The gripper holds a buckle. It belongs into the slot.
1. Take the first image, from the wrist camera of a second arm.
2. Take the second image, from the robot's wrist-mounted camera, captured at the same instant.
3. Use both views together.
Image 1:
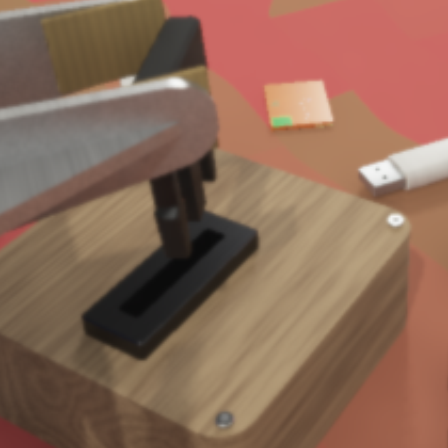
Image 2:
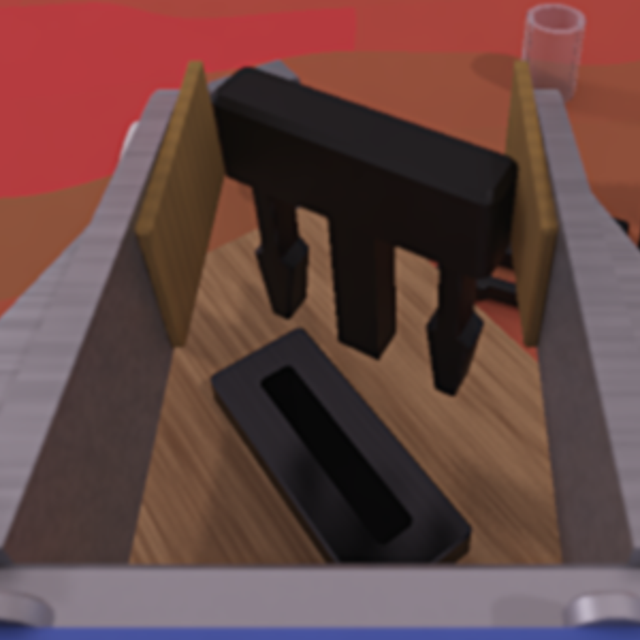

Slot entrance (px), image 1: (174, 270)
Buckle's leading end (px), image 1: (192, 213)
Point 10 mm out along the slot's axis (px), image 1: (170, 239)
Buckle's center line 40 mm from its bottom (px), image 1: (165, 70)
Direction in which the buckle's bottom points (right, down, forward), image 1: [0.08, 0.84, 0.53]
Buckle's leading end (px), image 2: (367, 339)
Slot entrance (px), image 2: (331, 446)
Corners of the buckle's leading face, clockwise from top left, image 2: (290, 287), (470, 368), (454, 398), (270, 312)
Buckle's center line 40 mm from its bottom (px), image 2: (357, 145)
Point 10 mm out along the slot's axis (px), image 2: (328, 410)
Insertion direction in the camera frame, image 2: [-0.01, 0.80, 0.60]
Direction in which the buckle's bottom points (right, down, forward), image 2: [0.00, 0.76, 0.66]
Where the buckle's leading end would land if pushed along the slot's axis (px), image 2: (369, 420)
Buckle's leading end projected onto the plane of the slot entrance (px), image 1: (199, 280)
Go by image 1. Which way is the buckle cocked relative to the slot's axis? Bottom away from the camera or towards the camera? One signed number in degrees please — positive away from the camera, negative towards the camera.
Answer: 0
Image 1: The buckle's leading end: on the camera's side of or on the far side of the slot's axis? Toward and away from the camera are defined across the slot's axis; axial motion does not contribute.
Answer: Camera's side
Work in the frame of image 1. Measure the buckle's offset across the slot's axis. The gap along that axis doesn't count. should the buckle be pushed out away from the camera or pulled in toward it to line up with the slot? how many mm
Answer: pushed out away from the camera, 5 mm
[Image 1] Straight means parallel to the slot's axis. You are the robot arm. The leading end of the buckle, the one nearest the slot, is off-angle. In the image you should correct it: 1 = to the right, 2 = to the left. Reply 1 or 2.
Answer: 2
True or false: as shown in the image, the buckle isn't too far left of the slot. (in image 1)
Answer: True
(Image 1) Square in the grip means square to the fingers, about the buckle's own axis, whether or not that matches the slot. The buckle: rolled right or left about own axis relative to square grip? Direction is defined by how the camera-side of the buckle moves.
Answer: Left
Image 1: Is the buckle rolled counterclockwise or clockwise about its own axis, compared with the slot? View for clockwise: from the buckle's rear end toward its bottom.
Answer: Counterclockwise
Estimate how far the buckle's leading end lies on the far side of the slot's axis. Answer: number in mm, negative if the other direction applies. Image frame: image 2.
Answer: +4
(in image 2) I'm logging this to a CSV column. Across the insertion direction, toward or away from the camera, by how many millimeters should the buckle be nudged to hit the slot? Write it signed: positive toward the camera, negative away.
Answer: 4
